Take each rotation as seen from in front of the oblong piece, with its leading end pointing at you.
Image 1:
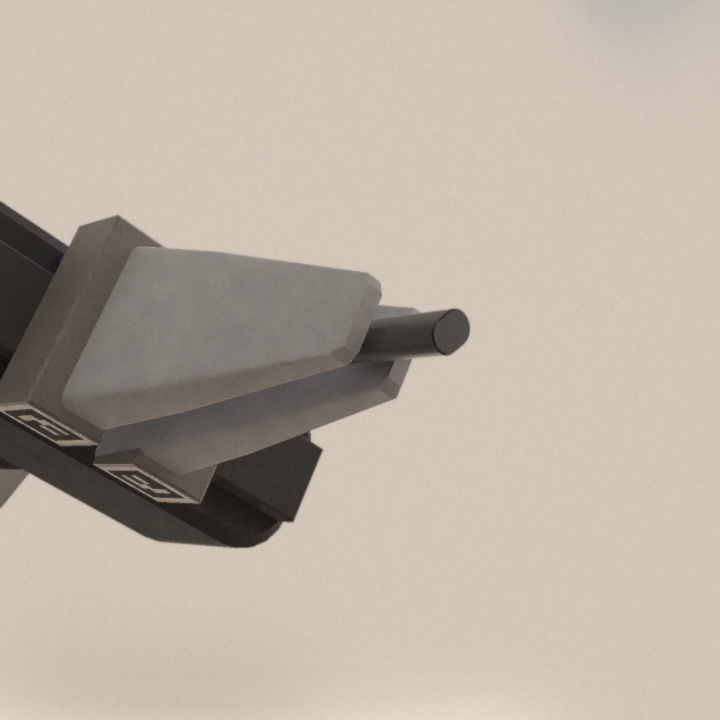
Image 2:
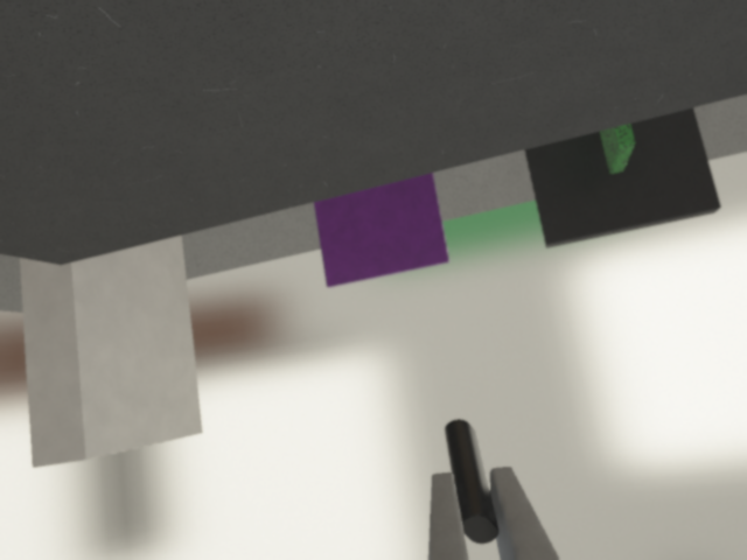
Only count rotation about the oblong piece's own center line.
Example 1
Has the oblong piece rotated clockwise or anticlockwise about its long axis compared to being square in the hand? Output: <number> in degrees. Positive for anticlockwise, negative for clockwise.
-28
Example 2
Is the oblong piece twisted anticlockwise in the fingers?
no
